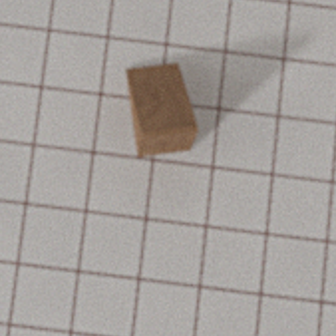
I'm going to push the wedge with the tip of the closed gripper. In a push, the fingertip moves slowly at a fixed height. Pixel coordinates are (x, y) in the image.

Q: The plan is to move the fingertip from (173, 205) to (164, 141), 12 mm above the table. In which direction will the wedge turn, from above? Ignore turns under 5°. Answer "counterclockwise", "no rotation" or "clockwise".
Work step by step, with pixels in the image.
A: In the image, it goes mostly up.
The center of mass is at (161, 115).
The push's line passes through the center of mass.
Pushing up, through the center of mass, slides it with almost no turn.
Answer: no rotation
